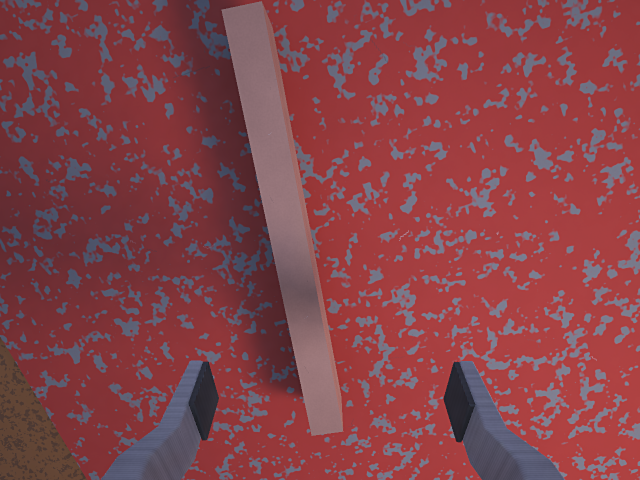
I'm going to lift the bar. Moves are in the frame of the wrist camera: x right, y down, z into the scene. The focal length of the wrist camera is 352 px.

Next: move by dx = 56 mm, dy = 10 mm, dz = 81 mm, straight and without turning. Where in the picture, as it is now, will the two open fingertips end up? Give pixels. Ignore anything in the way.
(341, 345) and (490, 345)

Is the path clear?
No.

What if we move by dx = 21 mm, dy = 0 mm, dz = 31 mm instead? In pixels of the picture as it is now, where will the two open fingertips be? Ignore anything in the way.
(275, 354) and (467, 355)

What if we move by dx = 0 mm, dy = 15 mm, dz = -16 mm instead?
(200, 438) and (464, 440)
